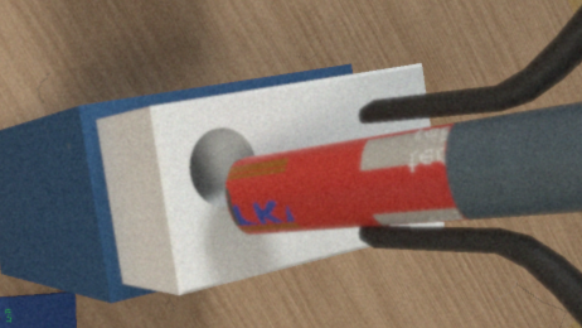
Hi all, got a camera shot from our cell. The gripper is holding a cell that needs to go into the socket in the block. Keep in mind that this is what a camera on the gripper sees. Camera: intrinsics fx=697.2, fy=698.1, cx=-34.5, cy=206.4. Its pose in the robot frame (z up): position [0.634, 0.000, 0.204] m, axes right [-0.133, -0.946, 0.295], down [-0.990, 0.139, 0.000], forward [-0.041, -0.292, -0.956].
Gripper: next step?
Tilt the cell's tail end 4 deg toward the bottom of the picture and 19 deg nearer to the camera, pivoting on its tip. Shift the cell 5.7 mm toward the top of the picture and 1.1 mm nearer to the camera. Then slide it straight in.

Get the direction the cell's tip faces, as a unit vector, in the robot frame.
[-0.05, 0.33, -0.94]

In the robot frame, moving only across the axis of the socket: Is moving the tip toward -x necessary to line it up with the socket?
no

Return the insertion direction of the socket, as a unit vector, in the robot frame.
[0.00, 0.00, -1.00]

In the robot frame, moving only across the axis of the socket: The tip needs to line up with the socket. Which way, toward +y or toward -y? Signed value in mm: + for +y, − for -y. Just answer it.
0.6

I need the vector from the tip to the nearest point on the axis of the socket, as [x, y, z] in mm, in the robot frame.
[5.7, 0.6, 0.0]

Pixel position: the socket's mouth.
[223, 167]

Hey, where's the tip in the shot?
[246, 196]

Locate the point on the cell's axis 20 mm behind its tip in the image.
[358, 183]

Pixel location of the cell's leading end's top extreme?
[242, 158]

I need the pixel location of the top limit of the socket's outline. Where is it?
[221, 127]

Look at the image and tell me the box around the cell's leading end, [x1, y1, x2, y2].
[223, 158, 268, 234]

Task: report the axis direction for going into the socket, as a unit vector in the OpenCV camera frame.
[-0.29, 0.00, 0.96]

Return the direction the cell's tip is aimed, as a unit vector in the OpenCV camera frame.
[-0.59, 0.09, 0.80]

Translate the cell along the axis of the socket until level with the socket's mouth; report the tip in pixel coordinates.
[229, 196]
